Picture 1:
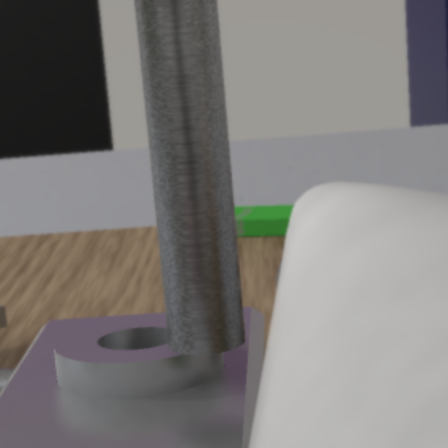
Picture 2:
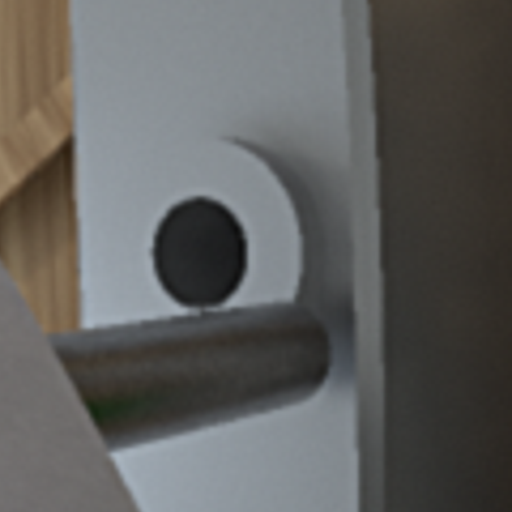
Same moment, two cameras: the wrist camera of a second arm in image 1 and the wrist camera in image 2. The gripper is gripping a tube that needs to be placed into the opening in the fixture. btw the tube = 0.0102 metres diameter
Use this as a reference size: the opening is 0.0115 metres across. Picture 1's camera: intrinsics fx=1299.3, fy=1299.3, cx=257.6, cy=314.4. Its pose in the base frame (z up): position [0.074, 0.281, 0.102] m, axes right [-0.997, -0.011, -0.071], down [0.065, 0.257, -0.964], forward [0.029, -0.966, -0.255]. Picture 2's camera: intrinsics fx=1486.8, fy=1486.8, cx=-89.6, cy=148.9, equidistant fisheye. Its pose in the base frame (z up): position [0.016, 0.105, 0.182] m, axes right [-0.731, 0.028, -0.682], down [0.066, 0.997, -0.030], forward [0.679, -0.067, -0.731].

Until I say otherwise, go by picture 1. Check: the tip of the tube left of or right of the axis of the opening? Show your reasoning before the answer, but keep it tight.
Tip at (207, 342), opening at (138, 338)
Gap along the axis ≈ 1.5 mm
Pushed straight in, it lands at (208, 353)
Its miss has a component of 68.4 px right
Scale that way ≈ 7.36 px/mm
Offset = 68.4 / 7.36 = 9.3 mm
So: right

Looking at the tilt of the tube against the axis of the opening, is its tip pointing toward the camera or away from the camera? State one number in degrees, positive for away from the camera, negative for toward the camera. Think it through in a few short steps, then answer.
If it were straight, the tube would be seen about 74° from end-on
It's seen about 73° from end-on
Its tail end leans 74 - 73 = 1° toward the camera, so its tip points away from the camera
So: 1

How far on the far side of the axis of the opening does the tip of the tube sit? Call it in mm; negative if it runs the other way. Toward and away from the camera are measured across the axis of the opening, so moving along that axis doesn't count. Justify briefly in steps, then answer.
Picture 1: tip at (207, 342), opening at (138, 338)
Picture 2: tip at (284, 353), opening at (199, 253)
Let g be the gap along the axis, d the offset away from picture 1's camera, and s the offset to the right in picture 1
s ≈ 9.3 mm
In picture 1 it looks -1.5 mm out along the axis: 0.96 g + 0.26 d - 0.01 s = -1.5
In picture 2 it looks 10.0 mm across the axis (down is positive): -1.0 d - 0.08 s = 10.0
Solving: g = 1.4 mm, d = -10.7 mm
So: -10.7

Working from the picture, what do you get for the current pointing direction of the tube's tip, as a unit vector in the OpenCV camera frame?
[0.08, 0.96, 0.27]

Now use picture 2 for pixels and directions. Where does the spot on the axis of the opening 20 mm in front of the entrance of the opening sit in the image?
(82, 259)

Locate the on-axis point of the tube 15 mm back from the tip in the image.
(202, 370)

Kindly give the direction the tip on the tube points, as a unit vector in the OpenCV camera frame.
[0.69, 0.01, 0.73]

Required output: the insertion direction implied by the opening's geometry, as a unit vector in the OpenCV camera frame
[0.68, 0.03, 0.73]

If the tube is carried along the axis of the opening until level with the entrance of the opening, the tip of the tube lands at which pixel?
(291, 352)

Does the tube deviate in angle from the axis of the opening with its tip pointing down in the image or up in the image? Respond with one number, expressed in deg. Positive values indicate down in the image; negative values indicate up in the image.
-1
